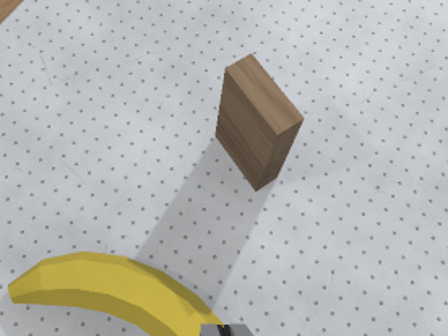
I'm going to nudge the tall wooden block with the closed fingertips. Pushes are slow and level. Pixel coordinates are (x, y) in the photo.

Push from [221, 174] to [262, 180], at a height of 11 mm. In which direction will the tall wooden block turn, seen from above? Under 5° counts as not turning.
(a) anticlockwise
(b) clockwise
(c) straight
a
